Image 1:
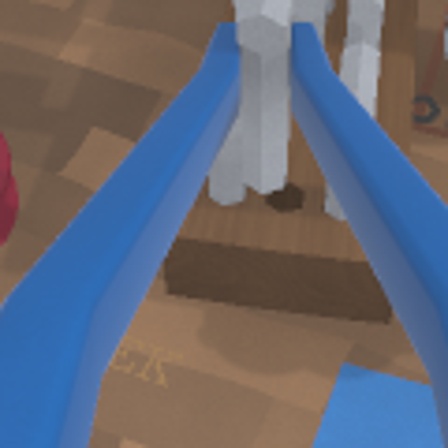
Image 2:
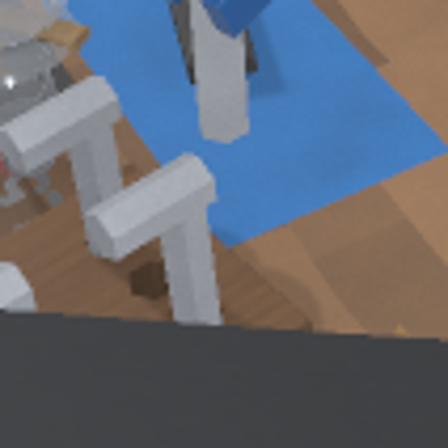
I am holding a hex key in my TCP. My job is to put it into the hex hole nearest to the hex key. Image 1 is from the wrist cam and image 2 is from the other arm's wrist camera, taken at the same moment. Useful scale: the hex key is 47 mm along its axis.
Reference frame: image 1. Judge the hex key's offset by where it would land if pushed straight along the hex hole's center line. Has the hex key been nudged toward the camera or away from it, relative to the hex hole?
Toward it
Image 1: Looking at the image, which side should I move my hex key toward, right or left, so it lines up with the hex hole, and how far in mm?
Right, 4 mm
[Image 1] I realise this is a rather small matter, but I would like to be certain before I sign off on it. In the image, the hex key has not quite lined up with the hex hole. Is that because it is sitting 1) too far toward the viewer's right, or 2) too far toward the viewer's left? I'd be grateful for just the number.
2
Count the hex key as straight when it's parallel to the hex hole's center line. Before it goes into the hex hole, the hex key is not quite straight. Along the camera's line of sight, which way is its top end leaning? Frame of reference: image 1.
Toward the camera
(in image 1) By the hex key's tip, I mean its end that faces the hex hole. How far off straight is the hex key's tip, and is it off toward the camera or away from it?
2°, away from the camera
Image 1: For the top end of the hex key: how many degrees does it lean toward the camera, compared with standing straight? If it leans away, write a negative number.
+2°
